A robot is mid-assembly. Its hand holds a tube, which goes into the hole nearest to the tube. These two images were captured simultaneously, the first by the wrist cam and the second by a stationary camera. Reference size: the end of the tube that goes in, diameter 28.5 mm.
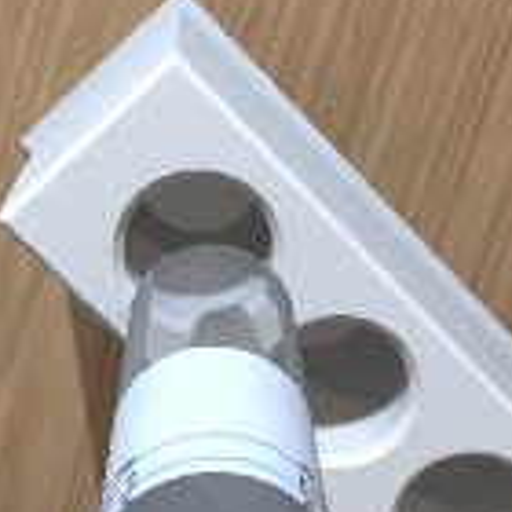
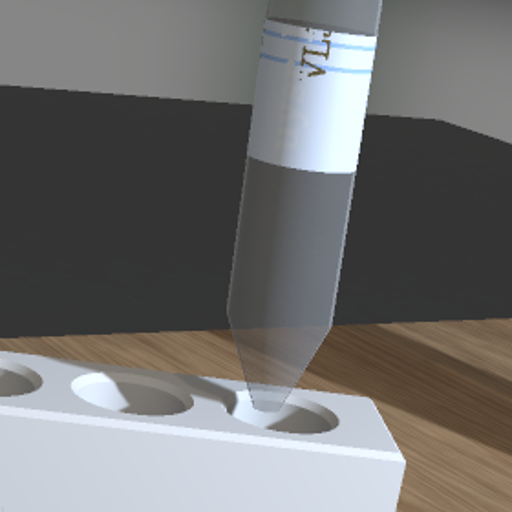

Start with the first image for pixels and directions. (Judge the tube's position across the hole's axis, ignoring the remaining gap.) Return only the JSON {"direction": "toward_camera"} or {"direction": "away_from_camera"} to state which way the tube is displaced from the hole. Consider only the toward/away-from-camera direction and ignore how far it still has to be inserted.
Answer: {"direction": "away_from_camera"}
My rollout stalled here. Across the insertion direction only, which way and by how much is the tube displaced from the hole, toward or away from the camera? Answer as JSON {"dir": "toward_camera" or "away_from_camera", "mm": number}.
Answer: {"dir": "away_from_camera", "mm": 3.1}
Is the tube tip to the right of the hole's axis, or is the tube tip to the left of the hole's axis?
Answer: Right
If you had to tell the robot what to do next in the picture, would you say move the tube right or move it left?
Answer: I'd say move it left.
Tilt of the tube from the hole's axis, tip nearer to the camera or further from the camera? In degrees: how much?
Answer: 2° nearer
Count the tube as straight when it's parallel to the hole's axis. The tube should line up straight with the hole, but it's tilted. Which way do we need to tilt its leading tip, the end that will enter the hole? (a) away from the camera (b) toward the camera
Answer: a
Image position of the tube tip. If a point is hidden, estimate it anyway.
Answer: (211, 268)
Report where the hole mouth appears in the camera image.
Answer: (198, 252)
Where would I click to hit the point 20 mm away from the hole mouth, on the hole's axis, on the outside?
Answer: (197, 287)
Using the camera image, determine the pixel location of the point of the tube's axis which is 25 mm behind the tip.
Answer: (211, 319)
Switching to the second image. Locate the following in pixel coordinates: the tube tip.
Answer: (266, 408)
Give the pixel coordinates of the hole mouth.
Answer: (280, 411)
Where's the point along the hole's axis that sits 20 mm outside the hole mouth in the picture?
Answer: (292, 342)
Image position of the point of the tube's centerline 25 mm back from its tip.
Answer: (278, 320)
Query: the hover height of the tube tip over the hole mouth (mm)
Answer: 0.3
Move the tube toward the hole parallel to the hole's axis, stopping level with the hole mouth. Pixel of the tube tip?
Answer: (265, 409)
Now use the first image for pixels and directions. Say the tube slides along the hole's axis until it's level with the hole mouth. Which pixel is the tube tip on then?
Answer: (211, 267)
